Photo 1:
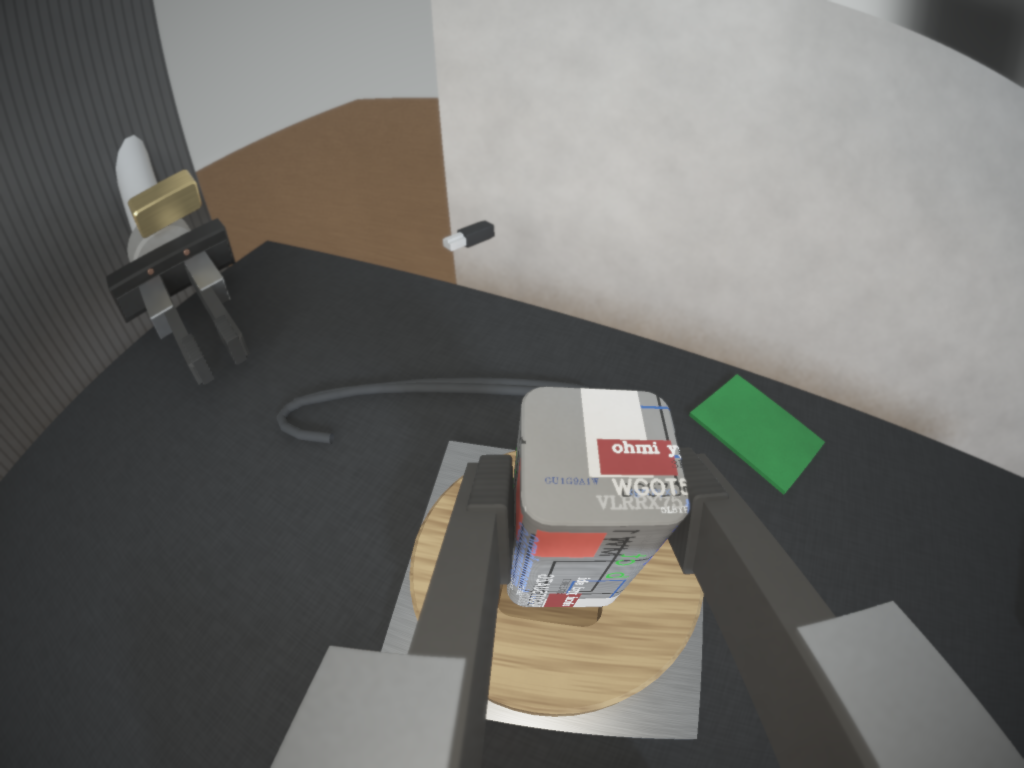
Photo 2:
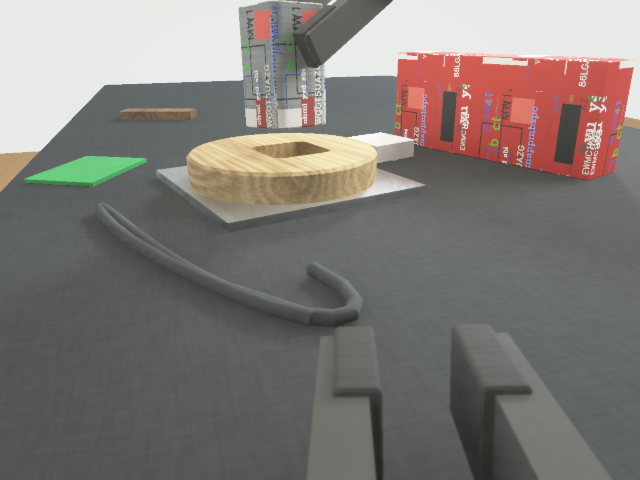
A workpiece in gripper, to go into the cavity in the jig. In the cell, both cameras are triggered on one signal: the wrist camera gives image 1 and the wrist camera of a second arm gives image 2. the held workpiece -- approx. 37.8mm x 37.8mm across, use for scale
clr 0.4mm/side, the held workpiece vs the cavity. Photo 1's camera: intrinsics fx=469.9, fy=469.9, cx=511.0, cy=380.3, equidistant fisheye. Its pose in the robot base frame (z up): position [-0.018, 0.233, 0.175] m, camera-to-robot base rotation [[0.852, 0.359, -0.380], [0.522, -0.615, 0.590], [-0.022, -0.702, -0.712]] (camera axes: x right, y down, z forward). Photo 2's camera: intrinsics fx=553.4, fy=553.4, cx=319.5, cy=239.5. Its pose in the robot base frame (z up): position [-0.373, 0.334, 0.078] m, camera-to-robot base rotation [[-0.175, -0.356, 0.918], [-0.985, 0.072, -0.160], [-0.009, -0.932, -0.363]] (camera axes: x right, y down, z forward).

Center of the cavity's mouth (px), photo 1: (554, 573)
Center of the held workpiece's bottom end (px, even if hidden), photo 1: (562, 555)
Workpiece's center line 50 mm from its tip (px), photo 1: (590, 485)
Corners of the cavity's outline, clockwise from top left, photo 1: (512, 521), (609, 534), (600, 628), (492, 613)
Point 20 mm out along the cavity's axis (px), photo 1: (557, 552)
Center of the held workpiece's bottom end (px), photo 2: (286, 125)
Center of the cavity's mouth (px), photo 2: (290, 149)
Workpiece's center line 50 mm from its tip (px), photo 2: (281, 37)
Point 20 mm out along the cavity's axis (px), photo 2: (289, 116)
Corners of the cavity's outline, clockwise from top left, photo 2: (248, 147), (302, 140), (334, 151), (276, 159)
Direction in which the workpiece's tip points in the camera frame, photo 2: [0.03, 0.96, 0.28]
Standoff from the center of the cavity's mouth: 14 mm
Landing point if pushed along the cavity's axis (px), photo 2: (286, 149)
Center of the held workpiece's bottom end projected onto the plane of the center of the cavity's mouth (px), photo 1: (559, 570)

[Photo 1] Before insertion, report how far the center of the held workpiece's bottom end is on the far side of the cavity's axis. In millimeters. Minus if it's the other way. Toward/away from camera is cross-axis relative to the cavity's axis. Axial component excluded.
2

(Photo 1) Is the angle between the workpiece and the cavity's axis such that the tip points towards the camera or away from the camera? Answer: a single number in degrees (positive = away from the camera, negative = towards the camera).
1

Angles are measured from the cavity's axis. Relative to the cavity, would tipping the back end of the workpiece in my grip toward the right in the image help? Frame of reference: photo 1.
No

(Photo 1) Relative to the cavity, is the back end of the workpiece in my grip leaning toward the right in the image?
Yes

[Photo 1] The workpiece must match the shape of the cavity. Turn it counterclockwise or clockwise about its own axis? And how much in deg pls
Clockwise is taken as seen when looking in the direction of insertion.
Clockwise, 10 deg

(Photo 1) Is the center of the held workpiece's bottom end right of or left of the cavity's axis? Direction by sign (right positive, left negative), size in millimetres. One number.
2
